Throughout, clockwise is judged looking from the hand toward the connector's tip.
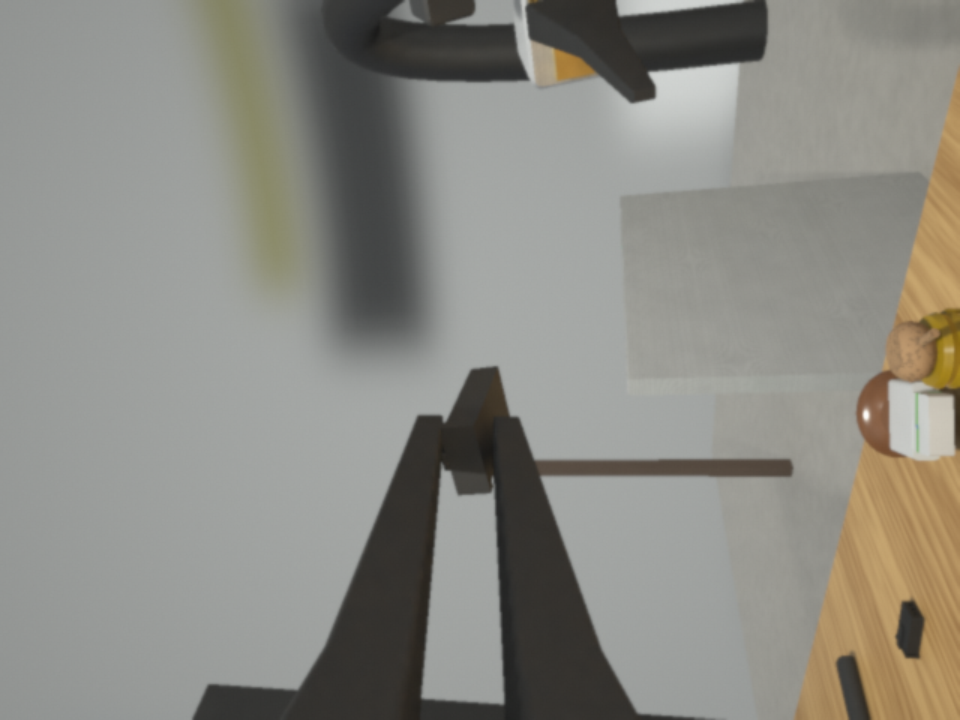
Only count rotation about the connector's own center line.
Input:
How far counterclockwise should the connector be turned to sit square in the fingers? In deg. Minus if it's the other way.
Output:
-15

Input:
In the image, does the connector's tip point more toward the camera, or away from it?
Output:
Away
